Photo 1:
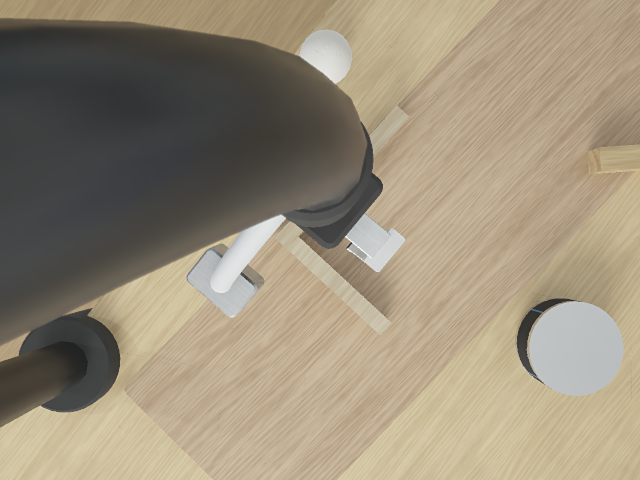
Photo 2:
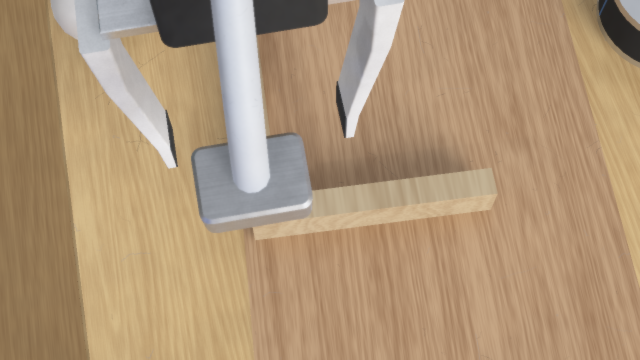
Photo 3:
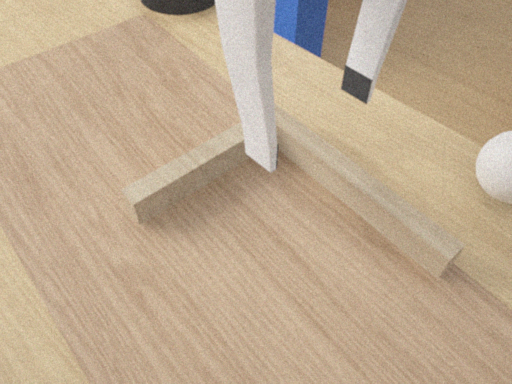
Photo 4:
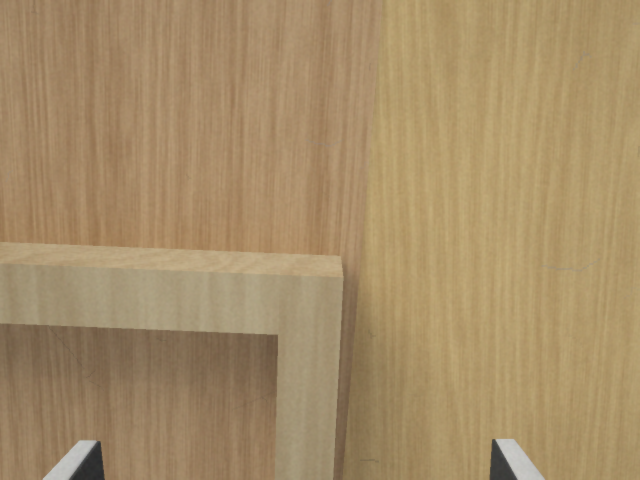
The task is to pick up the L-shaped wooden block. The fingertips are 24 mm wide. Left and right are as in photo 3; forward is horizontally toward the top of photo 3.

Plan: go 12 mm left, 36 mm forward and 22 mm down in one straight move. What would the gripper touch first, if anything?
The L-shaped wooden block
